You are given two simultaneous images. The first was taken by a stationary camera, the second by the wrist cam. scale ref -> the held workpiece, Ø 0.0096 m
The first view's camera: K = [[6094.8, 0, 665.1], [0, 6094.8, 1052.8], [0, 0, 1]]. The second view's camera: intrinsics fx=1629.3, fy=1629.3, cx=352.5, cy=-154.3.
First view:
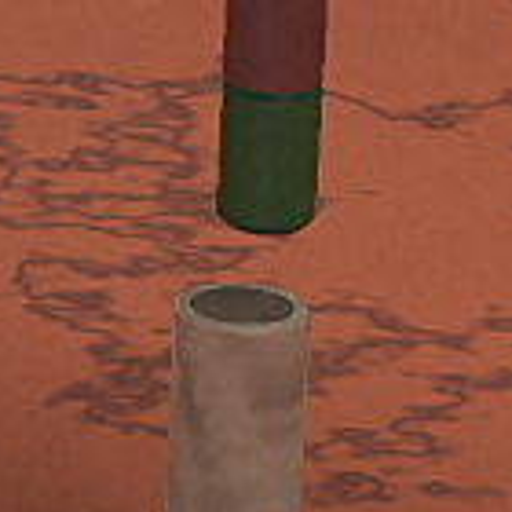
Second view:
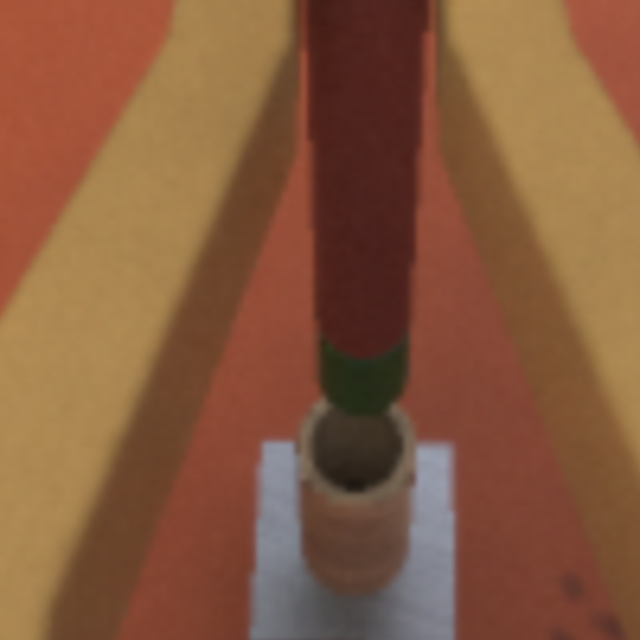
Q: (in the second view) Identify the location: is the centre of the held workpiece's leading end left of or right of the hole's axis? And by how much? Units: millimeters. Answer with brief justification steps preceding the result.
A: Lower end at [362, 377], hole at [356, 445]
Gap along the axis ≈ 9.5 mm
Pushed straight in, it lands at [361, 416]
Its miss has a component of 4.9 px right
Scale that way ≈ 9.16 px/mm
Offset = 4.9 / 9.16 = 0.5 mm
=> right, 0.5 mm

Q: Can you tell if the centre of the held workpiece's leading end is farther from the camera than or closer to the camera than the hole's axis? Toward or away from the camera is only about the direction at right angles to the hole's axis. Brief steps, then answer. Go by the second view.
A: The second view: lower end at [362, 377], hole at [356, 445]
The first view: lower end at [265, 222], hole at [242, 305]
Let g be the gap along the axis, d the offset away from the second view's camera, and s the offset to the right in the second view
s ≈ 0.5 mm
In the second view it looks 6.7 mm out along the axis: 0.39 g + 0.92 d = 6.7
In the first view it looks 8.0 mm out along the axis: 0.94 g - 0.26 d - 0.23 s = 8.0
Solving: g = 9.5 mm, d = 3.2 mm
=> farther
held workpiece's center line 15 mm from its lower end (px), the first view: [273, 71]
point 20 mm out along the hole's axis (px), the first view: [251, 107]
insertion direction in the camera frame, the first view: [-0.08, 0.89, 0.45]
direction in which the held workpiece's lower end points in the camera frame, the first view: [-0.08, 0.89, 0.45]
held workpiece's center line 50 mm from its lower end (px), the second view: [365, 108]
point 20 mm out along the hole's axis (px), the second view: [357, 361]
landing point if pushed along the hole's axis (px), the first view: [260, 316]
